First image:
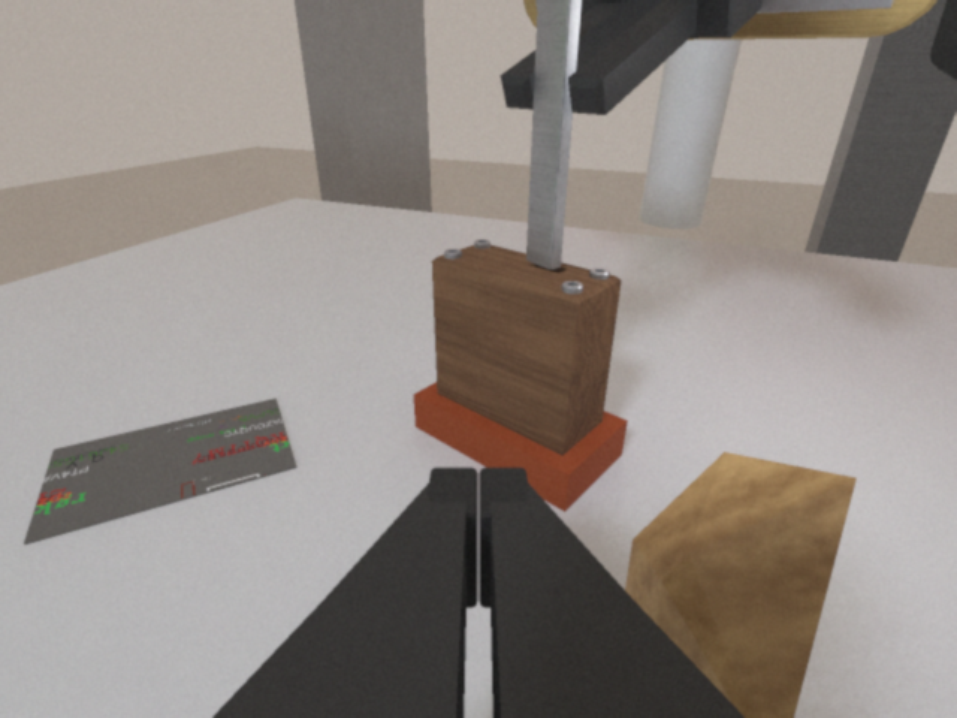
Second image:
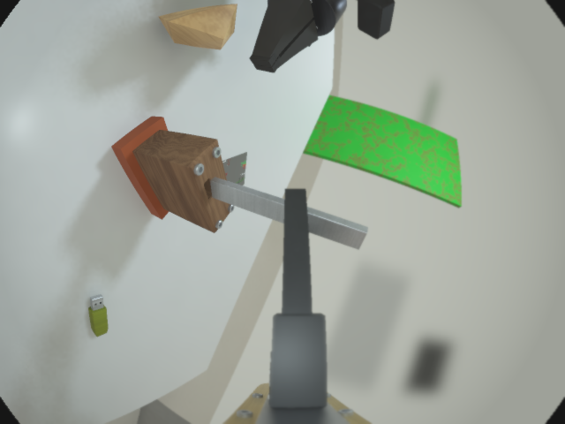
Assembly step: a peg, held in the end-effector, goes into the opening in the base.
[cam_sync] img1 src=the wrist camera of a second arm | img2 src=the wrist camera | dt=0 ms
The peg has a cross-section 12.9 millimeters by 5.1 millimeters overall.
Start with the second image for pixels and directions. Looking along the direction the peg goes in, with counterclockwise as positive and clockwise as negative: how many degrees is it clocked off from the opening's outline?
-13°
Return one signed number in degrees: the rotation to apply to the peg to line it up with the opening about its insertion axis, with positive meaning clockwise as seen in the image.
-13
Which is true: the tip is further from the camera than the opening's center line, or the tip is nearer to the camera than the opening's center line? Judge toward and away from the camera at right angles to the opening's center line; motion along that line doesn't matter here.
Further
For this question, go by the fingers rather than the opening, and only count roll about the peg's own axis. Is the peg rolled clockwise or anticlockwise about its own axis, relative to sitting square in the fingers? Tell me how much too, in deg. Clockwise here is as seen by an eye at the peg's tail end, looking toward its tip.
13 degrees clockwise
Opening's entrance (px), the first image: (547, 266)
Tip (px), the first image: (543, 263)
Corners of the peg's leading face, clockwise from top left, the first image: (525, 259), (536, 257), (561, 266), (550, 269)
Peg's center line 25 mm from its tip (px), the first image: (547, 188)
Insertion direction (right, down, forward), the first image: [0.00, 0.88, 0.48]
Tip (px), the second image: (213, 187)
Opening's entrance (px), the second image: (209, 189)
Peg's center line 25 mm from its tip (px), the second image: (248, 199)
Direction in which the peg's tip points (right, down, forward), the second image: [-0.92, -0.31, 0.24]
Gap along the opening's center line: 1.7 mm
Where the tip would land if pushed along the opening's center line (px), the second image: (211, 186)
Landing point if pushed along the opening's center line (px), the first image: (542, 268)
